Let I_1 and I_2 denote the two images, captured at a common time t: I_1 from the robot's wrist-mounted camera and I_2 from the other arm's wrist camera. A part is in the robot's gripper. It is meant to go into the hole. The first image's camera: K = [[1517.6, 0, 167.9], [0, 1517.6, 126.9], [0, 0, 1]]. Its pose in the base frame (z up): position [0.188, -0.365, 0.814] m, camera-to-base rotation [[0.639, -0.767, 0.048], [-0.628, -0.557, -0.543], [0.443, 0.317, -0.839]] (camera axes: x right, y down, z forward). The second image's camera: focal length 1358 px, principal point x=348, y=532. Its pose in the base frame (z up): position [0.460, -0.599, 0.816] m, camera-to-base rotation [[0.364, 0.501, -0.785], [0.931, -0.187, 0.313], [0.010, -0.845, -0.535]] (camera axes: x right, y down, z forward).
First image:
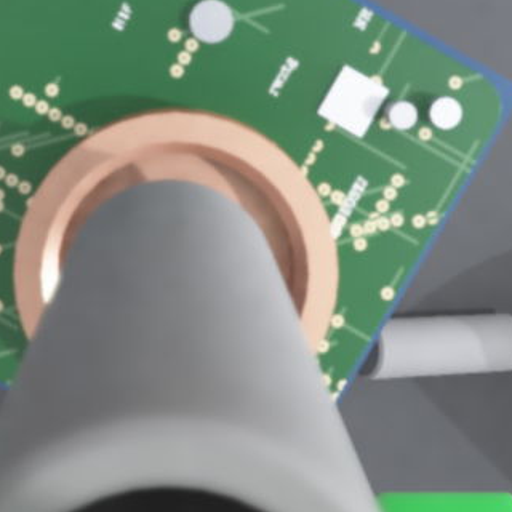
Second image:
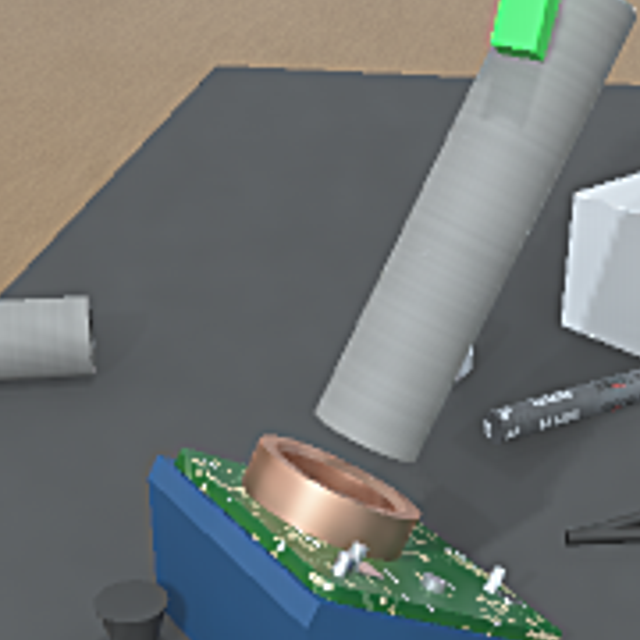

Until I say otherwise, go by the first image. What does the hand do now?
It's lined up and straight, so push it straight in.
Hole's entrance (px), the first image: x=175, y=274
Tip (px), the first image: x=169, y=284
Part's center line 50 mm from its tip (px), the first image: x=169, y=376
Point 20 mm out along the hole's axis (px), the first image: x=176, y=301
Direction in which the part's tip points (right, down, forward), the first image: [0.00, -0.08, 1.00]
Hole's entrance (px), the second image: x=341, y=476
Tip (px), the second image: x=365, y=436
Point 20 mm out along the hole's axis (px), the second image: x=376, y=406
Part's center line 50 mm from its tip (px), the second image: x=455, y=253
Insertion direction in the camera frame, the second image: [-0.44, 0.87, 0.22]
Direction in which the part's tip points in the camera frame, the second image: [-0.43, 0.87, 0.22]
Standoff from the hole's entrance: 11.8 mm
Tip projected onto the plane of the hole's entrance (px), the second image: x=344, y=477
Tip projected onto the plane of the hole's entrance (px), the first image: x=169, y=269
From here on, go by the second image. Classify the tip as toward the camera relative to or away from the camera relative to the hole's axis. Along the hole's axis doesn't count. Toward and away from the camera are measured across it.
Away
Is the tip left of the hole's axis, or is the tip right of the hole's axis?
Right
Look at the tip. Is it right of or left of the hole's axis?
Right
